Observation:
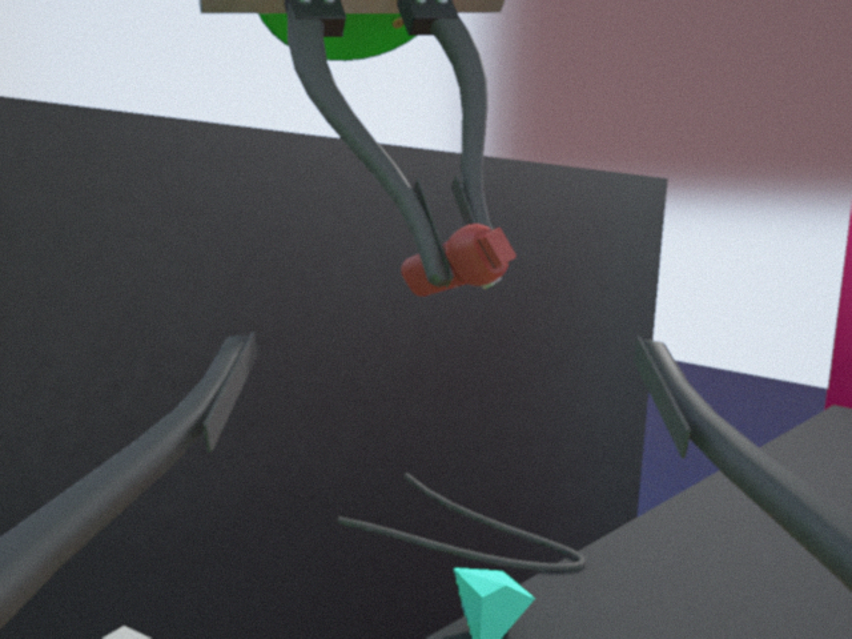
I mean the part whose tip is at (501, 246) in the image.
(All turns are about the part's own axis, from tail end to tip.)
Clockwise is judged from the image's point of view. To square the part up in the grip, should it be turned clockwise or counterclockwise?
Clockwise
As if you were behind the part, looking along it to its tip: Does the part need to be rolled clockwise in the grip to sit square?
No
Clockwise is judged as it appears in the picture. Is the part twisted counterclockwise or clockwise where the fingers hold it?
Counterclockwise
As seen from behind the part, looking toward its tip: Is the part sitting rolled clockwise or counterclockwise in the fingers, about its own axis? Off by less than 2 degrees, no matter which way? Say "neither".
Clockwise
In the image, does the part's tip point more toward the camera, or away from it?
Toward
